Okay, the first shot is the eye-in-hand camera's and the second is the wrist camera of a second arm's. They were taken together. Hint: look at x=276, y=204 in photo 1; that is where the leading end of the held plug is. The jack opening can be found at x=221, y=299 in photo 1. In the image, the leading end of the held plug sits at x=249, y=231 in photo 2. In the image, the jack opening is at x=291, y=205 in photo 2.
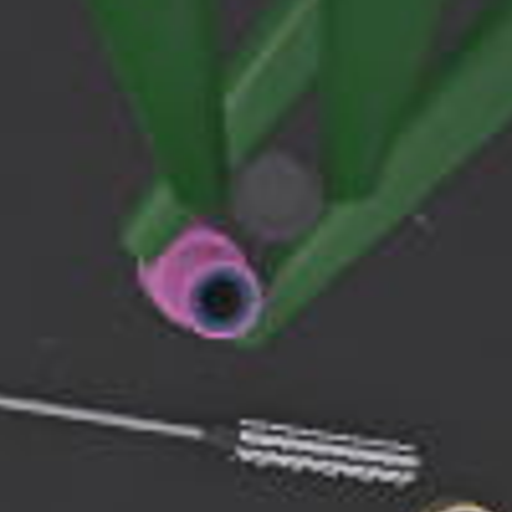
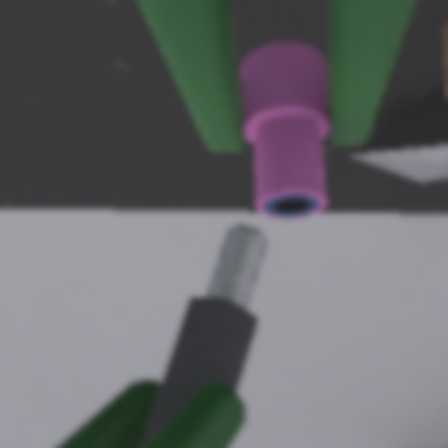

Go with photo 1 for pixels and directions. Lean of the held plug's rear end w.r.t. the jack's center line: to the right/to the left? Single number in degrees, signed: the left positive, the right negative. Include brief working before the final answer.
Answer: Tip at x=276, y=204
30 mm back along its center line: x=276, y=190
If it were straight, that would be at x=357, y=253
The difference has a component of 75.8 px to the left
At about 9.85 px/mm, that's 75.8 / 9.85 = 7.7 mm
Its rear end leans asin(7.7 / 30) = 15° that way, so its tip points to the right
So: 15

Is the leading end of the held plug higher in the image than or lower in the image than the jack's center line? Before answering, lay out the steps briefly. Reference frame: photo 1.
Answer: Tip at x=276, y=204, jack at x=221, y=299
Gap along the axis ≈ 9.0 mm
Pushed straight in, it lands at x=257, y=192
Its miss has a component of 104.6 px toward the top of the picture
Scale that way ≈ 7.99 px/mm
Offset = 104.6 / 7.99 = 13.1 mm
So: higher

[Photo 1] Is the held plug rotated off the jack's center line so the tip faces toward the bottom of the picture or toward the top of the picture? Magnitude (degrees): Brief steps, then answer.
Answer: Tip at x=276, y=204
30 mm back along its center line: x=276, y=190
If it were straight, that would be at x=357, y=253
The difference has a component of 64.3 px toward the top of the picture
At about 10.1 px/mm, that's 64.3 / 10.1 = 6.4 mm
Its rear end leans asin(6.4 / 30) = 12° that way, so its tip points toward the bottom of the picture
So: down, 12 degrees

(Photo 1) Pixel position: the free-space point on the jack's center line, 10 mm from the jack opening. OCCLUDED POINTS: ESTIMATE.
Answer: x=240, y=318

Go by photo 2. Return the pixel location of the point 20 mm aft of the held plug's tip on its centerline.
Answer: x=202, y=378

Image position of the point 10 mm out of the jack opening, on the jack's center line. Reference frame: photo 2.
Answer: x=295, y=271

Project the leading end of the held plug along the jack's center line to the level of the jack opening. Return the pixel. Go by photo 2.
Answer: x=246, y=168

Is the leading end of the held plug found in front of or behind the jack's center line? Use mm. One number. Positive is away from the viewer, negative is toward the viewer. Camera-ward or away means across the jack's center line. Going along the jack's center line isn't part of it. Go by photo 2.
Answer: -12.7

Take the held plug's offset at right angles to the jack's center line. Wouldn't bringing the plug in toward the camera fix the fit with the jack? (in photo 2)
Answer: No
